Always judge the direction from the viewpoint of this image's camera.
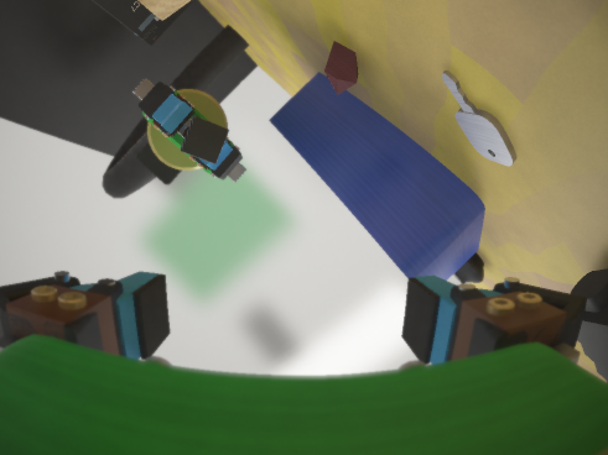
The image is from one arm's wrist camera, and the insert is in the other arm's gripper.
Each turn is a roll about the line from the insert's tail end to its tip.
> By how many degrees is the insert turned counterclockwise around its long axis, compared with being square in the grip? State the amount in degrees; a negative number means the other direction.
+20
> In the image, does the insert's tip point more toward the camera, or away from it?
toward
